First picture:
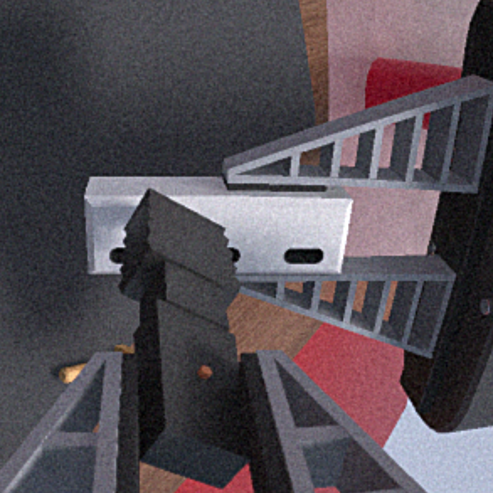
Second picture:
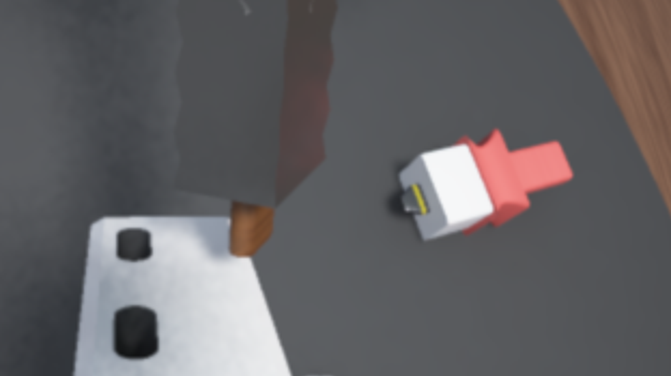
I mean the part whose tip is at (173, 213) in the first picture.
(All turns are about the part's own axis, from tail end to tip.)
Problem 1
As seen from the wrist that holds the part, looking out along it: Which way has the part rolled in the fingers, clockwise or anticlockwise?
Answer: Clockwise
